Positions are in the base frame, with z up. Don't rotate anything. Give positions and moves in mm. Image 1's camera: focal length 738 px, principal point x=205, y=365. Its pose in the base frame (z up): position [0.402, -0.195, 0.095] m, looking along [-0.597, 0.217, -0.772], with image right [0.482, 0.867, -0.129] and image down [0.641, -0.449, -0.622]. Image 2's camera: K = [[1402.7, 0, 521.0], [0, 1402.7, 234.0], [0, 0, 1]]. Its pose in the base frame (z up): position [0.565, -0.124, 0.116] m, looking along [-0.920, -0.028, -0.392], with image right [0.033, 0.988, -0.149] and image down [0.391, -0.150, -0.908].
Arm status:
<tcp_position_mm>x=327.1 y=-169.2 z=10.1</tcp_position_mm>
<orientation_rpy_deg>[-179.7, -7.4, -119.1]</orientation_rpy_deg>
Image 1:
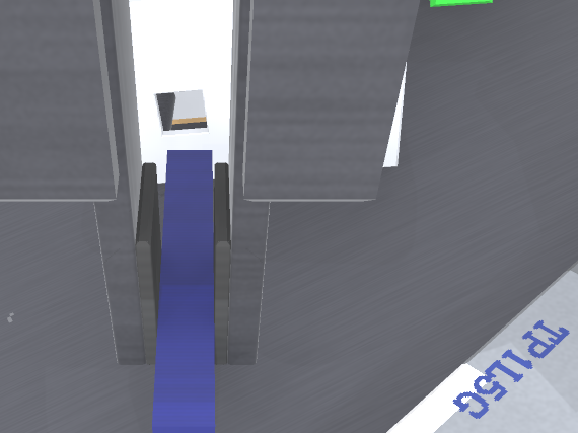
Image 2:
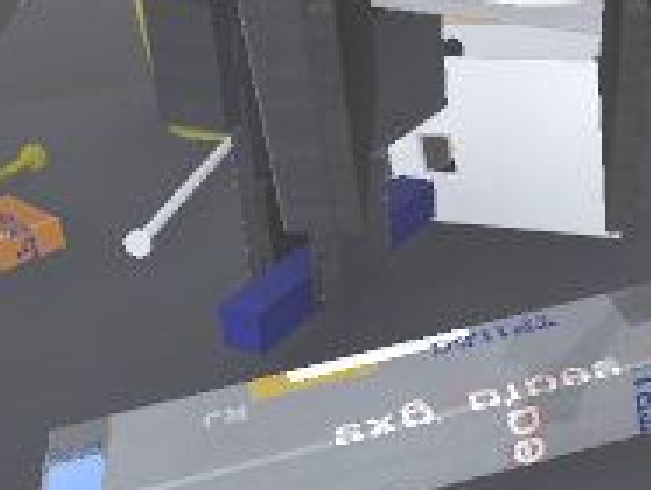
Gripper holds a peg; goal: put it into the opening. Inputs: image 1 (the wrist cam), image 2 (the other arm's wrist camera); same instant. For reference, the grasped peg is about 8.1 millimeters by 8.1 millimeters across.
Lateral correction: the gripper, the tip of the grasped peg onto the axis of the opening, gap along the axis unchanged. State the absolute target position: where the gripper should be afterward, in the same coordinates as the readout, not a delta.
x=326.2 y=-170.6 z=14.7
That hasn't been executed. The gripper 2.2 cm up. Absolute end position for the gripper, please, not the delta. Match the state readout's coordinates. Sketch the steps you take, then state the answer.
Now at x=327.1 y=-169.2 z=10.1
Move by x=0.0 y=0.0 z=22.0
x: 327.1 + 0.0 = 327.1
y: -169.2 + 0.0 = -169.2
z: 10.1 + 22.0 = 32.1
Answer: x=327.1 y=-169.2 z=32.1
